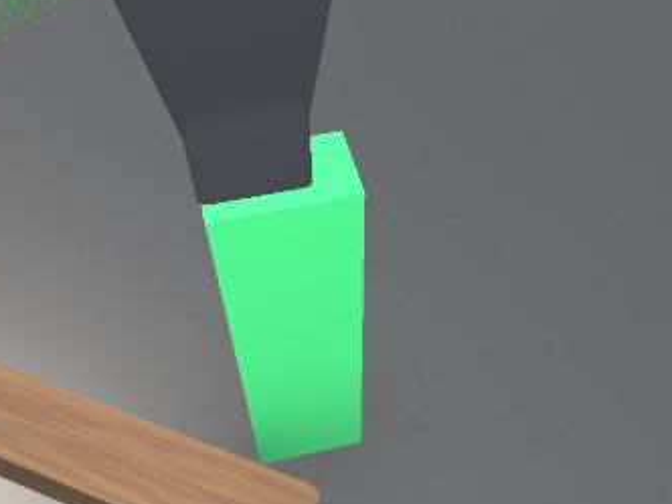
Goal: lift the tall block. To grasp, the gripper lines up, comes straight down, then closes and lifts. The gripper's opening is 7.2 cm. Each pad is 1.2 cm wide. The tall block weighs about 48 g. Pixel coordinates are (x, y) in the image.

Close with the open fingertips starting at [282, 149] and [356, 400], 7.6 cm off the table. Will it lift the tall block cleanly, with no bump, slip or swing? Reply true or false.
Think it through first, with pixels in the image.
Way in: clear.
The fingers overlap it by 2.5 cm from their tips.
Width at the pads: 1.7 cm
Once gripped, the pads press on it head-on.
Weight: about 48 g
Center of mass: [293, 329], 0.6 cm horizontally from the middle of where it's gripped
The pads can hold that.
Answer: true
